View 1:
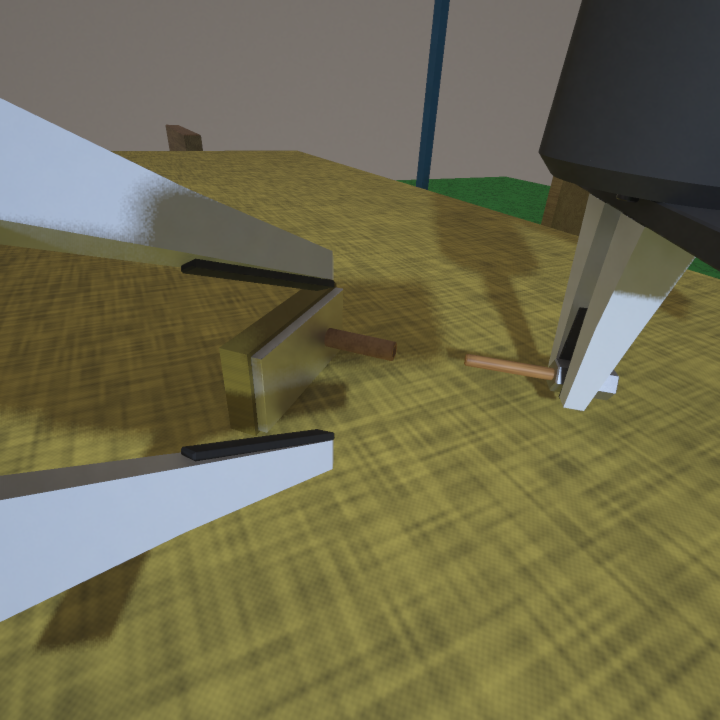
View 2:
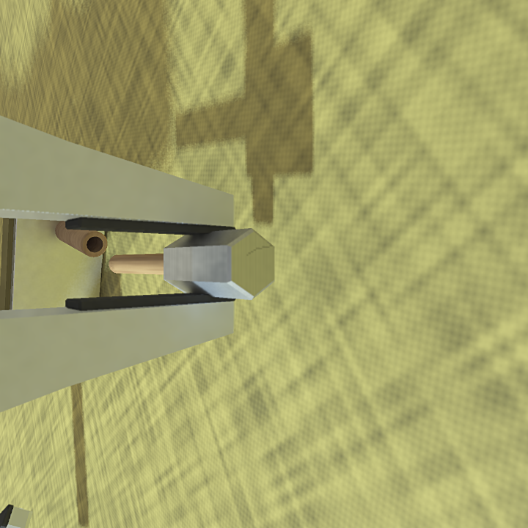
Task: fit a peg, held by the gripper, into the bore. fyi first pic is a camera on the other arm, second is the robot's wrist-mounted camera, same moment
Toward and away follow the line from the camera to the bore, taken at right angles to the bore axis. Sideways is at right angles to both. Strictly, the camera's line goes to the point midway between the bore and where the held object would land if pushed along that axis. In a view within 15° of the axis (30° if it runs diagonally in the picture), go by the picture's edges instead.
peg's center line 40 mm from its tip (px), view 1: (582, 379)

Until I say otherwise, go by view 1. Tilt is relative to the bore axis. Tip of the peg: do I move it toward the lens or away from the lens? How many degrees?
Away from the lens, 11.5°
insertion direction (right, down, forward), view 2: [-0.61, -0.20, 0.77]
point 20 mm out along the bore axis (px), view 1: (447, 363)

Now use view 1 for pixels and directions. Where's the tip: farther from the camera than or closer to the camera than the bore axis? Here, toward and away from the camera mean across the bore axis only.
closer

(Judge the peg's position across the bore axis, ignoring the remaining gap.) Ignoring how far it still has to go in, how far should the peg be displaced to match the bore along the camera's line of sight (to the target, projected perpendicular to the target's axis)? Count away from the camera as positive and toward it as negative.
+2.1 mm
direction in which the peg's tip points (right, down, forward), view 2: [-0.66, 0.00, 0.75]

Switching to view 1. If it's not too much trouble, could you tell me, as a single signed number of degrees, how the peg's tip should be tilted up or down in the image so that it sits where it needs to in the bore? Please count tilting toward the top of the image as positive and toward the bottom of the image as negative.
+2.7°

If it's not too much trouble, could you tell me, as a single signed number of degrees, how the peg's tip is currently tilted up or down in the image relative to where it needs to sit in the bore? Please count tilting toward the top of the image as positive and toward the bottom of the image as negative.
-2.7°
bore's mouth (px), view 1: (394, 351)
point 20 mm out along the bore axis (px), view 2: (121, 257)
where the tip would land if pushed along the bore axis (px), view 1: (394, 344)
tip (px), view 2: (116, 264)
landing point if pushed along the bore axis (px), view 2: (82, 245)
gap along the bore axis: 2.60 cm
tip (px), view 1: (465, 359)

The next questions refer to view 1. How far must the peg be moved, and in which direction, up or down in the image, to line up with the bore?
2.7 mm down
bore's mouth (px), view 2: (94, 244)
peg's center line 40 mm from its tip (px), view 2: (217, 264)

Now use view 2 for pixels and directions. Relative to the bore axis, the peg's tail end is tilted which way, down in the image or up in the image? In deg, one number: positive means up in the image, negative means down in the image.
11.6

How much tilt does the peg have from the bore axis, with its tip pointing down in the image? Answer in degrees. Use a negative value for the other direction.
11.6

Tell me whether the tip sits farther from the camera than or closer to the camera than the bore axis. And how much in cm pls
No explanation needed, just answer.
closer, 0.29 cm

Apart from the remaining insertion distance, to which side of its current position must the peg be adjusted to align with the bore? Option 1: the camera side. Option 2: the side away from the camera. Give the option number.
2
